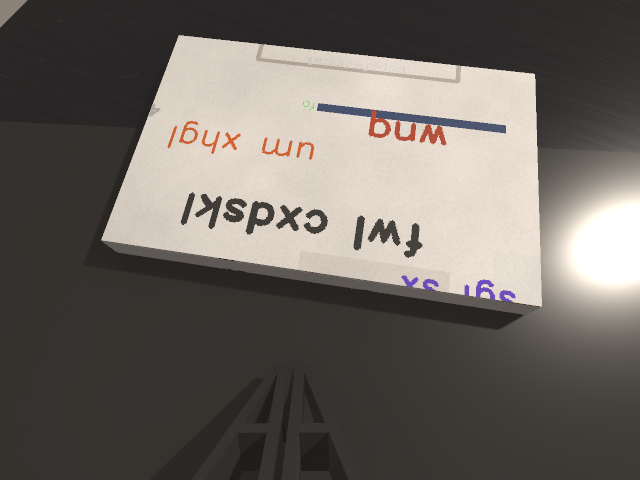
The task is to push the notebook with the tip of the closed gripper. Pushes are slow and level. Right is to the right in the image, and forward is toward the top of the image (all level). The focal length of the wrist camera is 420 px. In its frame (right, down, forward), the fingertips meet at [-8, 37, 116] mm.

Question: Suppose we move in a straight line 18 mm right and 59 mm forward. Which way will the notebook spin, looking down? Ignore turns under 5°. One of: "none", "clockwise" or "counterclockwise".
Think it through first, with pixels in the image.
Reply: The push goes from [292, 373] to [353, 183].
In the image, it goes mostly up.
The center of mass is at [333, 160].
The push's line passes right of the center of mass.
Pushing up, right of the center of mass, turns it counterclockwise.
Answer: counterclockwise

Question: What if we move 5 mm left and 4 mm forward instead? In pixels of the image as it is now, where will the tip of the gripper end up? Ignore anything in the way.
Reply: [274, 358]
